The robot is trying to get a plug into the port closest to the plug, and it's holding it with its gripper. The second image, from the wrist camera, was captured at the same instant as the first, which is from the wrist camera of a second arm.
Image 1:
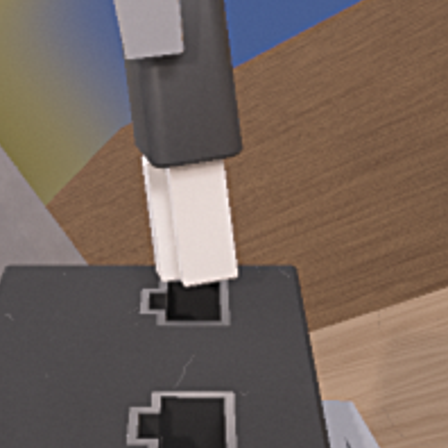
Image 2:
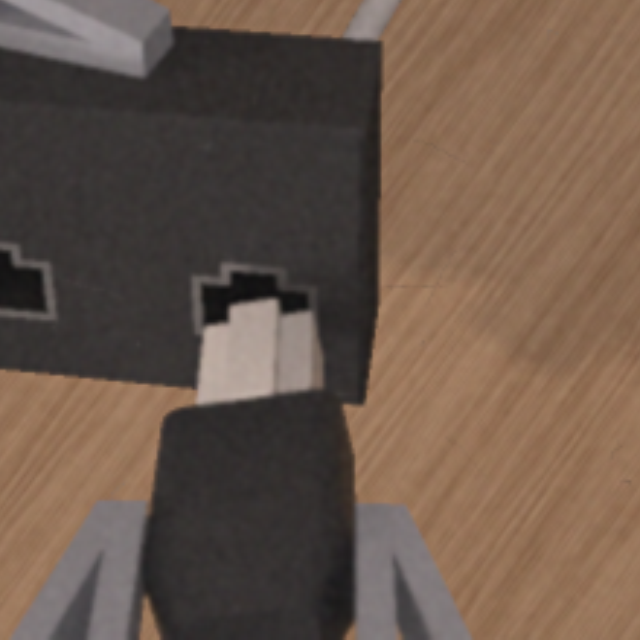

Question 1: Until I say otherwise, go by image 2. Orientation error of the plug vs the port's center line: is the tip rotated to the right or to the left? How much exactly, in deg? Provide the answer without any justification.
Left, 6°
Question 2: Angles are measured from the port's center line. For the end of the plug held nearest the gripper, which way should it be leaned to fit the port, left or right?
left
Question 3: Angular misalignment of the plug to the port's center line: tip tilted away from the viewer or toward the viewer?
Away
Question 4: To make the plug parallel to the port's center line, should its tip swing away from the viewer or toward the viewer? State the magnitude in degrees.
Toward, 8°
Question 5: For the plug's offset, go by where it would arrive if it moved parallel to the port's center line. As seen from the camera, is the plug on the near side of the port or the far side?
far
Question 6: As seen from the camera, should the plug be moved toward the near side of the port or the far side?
near
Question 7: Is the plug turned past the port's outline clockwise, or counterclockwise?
counterclockwise
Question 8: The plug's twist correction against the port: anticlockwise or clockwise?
The twist correction is clockwise.
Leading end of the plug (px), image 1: [202, 270]
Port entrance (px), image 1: [193, 301]
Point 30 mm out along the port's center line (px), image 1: [191, 64]
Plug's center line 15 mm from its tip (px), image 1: [187, 151]
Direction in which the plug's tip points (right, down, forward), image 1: [0.13, 0.99, 0.02]
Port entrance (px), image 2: [255, 310]
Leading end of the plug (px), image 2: [264, 342]
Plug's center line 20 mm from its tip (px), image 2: [256, 476]
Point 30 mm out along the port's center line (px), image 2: [202, 540]
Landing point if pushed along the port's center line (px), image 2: [269, 320]
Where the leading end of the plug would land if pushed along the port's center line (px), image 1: [203, 295]
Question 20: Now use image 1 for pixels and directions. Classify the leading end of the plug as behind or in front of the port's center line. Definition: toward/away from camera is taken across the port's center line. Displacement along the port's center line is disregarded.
Behind
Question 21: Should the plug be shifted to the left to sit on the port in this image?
Yes
